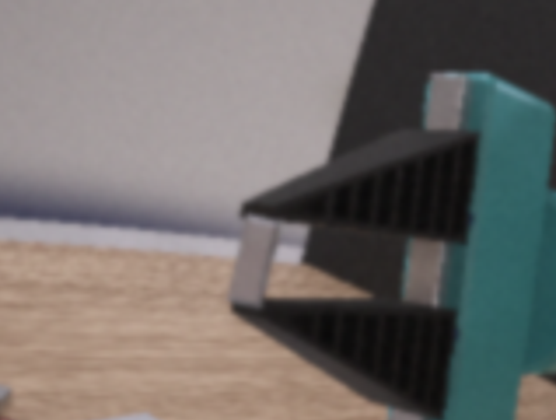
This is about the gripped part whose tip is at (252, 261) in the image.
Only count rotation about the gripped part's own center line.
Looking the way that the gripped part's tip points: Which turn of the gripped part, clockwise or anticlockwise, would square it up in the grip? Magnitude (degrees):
8.0° clockwise
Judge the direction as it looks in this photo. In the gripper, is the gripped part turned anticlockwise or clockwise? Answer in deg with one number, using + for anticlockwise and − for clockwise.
-8.0
